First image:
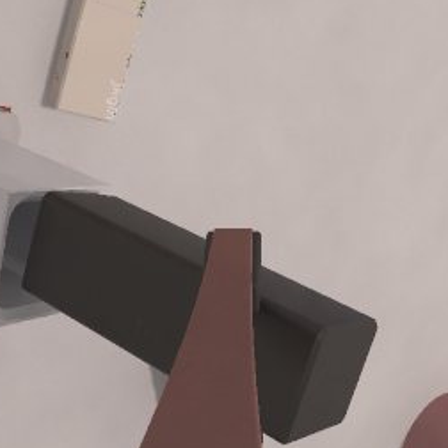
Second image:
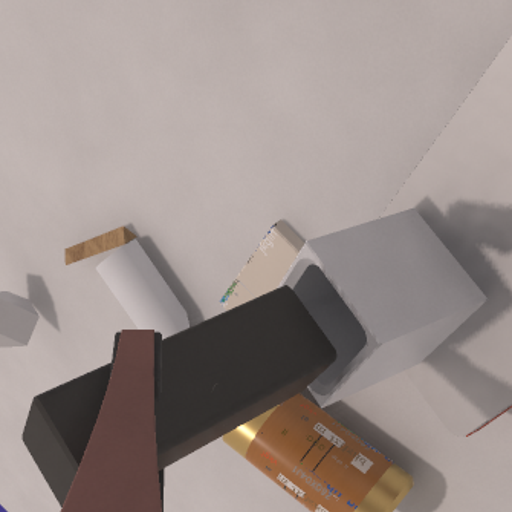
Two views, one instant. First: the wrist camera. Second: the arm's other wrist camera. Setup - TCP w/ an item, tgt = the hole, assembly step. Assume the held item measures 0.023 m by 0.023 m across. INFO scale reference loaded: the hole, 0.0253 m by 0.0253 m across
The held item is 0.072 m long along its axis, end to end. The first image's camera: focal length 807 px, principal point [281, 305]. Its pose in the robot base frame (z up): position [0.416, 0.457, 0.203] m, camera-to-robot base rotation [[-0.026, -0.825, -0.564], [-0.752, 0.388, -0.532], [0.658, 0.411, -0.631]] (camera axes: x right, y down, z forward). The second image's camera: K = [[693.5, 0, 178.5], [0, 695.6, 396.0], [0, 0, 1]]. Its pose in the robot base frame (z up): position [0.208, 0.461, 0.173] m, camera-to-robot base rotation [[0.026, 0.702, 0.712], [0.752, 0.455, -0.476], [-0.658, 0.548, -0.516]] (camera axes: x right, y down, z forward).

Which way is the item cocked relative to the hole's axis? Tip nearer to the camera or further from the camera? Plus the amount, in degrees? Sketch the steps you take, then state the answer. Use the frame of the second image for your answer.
If it were straight, the item would be seen about 53° from end-on
It's seen about 51° from end-on
Its rear end leans 53 - 51 = 2° nearer to the camera, so its tip points further from the camera
=> 2° further

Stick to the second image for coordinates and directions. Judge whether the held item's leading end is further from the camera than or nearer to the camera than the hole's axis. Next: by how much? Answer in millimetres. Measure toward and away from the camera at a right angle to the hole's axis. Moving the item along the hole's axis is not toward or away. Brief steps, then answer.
The second image: tip at [294, 339], hole at [313, 329]
The first image: tip at [69, 240], hole at [52, 255]
Let g be the gap along the axis, d the offset away from the second image's camera, and s the offset downward in the second image
s ≈ 0.8 mm
In the second image it looks 5.5 mm out along the axis: 0.78 g + 0.63 d = 5.5
In the first image it looks -4.6 mm across the axis (down is positive): -1.0 d + 0.06 s = -4.6
Solving: g = 3.3 mm, d = 4.6 mm
=> 4.6 mm further

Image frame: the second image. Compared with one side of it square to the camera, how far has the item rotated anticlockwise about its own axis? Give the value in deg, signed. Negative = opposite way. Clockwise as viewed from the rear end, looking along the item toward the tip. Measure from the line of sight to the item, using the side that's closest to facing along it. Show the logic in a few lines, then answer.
Across its tip, its midline runs from [271, 307] to [317, 373]
Square to the camera, that would run from [276, 303] to [312, 376]
So it's rolled about 14° anticlockwise
=> 14

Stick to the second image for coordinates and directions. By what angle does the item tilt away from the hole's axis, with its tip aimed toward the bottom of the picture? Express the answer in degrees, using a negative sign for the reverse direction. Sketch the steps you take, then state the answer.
Tip at [294, 339]
50 mm back along its center line: [137, 418]
If it were straight, that would be at [128, 404]
The difference has a component of 16.3 px toward the bottom of the picture
At about 4.41 px/mm, that's 16.3 / 4.41 = 3.7 mm
Its rear end leans asin(3.7 / 50) = 4° that way, so its tip points toward the top of the picture
=> -4

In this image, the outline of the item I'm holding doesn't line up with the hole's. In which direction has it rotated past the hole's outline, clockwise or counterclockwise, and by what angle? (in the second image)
Clockwise, 4°.

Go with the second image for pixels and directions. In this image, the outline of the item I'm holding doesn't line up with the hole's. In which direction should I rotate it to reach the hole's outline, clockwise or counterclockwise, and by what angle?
Counterclockwise, 4°.

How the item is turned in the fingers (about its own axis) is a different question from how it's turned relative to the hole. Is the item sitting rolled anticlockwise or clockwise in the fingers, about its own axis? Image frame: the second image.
clockwise

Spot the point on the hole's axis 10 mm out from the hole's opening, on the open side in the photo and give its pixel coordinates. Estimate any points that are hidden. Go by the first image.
[84, 271]

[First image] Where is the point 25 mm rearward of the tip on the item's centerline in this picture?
[149, 283]

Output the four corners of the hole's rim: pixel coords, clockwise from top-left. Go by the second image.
[306, 260], [365, 341], [319, 392], [269, 318]

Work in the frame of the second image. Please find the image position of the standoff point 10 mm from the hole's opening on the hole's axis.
[283, 340]

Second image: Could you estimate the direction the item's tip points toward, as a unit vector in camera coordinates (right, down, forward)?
[0.79, -0.39, 0.47]

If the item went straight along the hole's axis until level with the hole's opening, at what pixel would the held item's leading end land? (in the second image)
[303, 336]

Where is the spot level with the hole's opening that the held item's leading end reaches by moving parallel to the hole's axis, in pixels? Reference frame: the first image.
[59, 235]

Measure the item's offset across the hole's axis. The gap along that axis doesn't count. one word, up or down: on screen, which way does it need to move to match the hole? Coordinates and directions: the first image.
down

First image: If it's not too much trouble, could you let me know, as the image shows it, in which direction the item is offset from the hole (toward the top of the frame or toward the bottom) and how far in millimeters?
Toward the top of the frame, 4.6 mm
